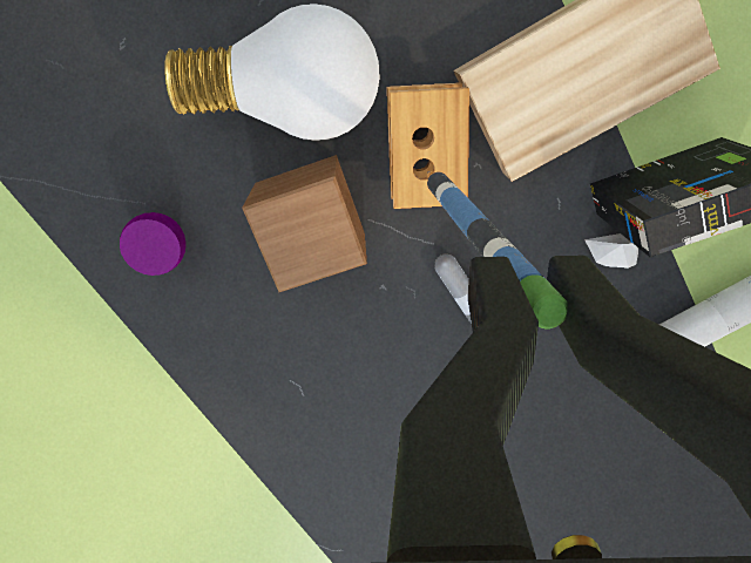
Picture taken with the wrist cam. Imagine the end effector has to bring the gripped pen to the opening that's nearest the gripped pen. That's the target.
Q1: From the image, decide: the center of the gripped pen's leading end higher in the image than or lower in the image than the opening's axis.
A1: Higher
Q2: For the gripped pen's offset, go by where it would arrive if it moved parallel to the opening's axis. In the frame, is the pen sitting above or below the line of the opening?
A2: Above
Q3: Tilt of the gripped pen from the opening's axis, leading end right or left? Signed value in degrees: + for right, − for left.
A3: -4.9
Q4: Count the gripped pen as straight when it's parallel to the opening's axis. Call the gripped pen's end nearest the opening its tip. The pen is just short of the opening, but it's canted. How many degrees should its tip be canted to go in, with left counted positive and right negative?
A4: -4.9°
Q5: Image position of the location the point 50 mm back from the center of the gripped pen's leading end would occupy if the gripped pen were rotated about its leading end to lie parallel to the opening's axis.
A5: [446, 207]
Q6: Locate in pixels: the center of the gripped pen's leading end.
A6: [428, 172]
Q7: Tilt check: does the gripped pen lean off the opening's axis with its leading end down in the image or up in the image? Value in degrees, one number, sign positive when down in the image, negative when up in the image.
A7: -0.2
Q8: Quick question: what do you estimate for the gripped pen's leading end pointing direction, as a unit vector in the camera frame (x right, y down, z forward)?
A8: [-0.13, -0.39, 0.91]
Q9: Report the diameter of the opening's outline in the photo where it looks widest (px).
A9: 22 px
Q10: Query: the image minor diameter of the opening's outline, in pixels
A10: 21 px
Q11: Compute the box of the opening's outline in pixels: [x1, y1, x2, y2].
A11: [412, 158, 434, 180]
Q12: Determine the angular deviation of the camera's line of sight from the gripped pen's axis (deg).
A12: 18.0°
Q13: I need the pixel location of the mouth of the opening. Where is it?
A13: [423, 169]
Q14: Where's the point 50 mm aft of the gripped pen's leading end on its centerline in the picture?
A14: [459, 207]
